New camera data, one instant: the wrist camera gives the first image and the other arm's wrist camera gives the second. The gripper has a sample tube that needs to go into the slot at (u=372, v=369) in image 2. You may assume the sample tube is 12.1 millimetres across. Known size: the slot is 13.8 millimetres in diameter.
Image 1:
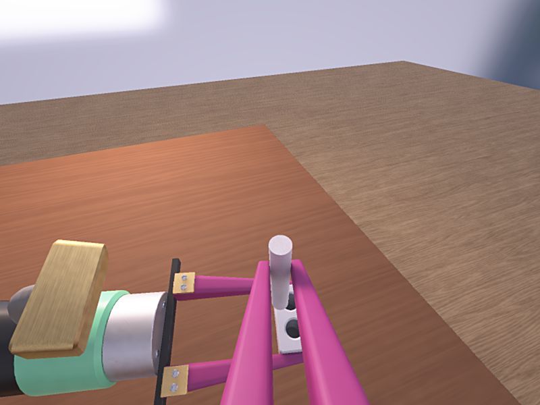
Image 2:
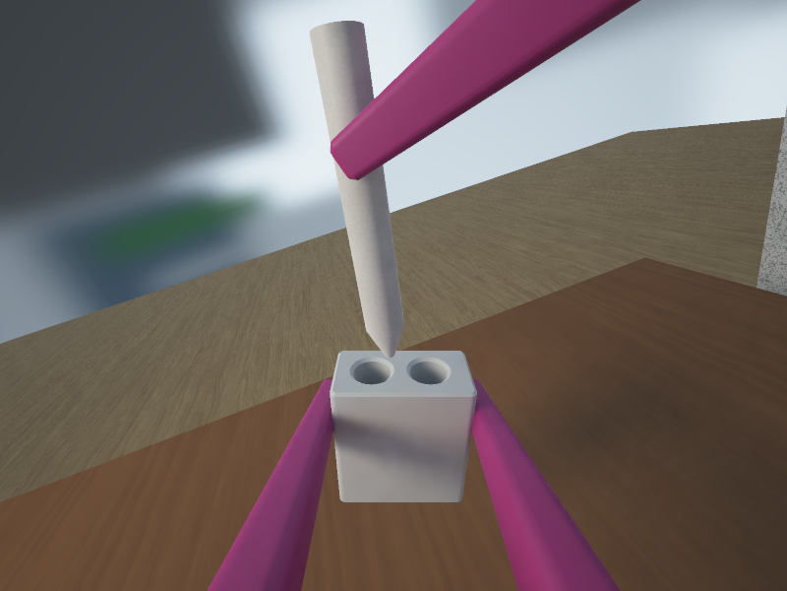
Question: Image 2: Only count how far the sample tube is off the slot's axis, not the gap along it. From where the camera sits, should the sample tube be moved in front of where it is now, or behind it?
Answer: behind

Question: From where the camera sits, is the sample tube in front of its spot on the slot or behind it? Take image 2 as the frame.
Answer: in front

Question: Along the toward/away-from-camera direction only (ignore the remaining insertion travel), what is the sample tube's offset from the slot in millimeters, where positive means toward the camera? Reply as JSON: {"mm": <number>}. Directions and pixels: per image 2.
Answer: {"mm": 10.0}

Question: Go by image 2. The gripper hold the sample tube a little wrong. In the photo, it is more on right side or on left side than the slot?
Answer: Right side

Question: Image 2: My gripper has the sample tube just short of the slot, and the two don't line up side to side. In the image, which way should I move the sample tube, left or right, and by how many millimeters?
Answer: Left, 6.2 mm

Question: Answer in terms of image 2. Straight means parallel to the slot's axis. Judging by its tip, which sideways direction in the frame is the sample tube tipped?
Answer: Right

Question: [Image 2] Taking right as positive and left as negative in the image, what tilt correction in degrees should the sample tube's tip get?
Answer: -8°
